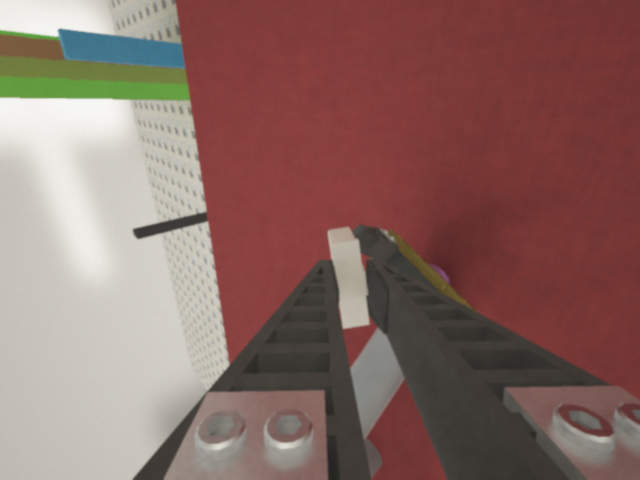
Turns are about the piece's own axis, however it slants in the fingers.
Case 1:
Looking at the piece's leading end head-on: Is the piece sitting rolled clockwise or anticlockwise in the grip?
Clockwise
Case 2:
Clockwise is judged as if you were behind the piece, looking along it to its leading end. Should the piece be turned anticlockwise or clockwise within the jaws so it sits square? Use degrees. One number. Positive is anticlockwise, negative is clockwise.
-9
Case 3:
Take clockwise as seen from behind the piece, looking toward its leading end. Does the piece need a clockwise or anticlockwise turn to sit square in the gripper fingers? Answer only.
Clockwise
